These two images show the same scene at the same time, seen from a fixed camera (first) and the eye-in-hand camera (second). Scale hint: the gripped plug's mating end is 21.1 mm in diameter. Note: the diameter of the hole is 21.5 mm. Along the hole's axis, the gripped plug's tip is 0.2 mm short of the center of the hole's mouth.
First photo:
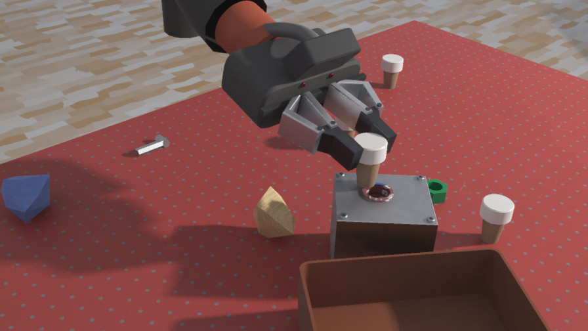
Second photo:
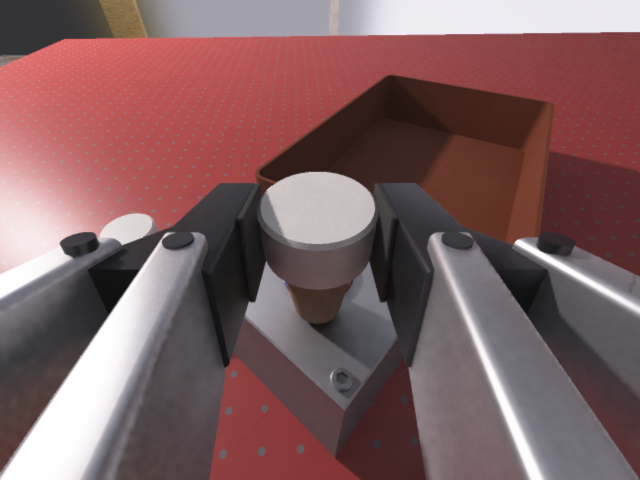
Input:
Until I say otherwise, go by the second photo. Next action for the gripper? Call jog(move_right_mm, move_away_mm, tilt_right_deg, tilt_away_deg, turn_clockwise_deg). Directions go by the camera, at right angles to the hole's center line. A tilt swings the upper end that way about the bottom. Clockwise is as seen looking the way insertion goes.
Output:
jog(0.2, 15.4, 0, 0, 0)

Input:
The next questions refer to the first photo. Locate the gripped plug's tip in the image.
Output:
[365, 182]

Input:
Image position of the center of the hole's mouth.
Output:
[378, 191]

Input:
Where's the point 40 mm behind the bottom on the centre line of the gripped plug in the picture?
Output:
[369, 144]

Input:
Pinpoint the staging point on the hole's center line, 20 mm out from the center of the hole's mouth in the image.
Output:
[380, 172]

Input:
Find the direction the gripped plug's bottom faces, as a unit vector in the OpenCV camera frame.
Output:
[-0.03, 0.84, 0.53]

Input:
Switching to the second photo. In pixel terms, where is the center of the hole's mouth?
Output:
[318, 268]

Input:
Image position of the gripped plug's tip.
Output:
[317, 302]

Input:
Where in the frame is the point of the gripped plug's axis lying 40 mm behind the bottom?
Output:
[317, 215]

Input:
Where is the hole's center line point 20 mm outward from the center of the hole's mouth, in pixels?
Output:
[318, 230]

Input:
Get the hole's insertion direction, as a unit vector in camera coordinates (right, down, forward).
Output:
[0.00, 0.71, 0.71]

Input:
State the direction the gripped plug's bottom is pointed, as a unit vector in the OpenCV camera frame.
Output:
[0.00, 0.71, 0.71]

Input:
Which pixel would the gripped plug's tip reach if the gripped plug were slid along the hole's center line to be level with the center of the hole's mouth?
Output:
[317, 302]

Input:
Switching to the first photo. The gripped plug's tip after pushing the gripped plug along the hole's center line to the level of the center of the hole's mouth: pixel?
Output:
[365, 183]
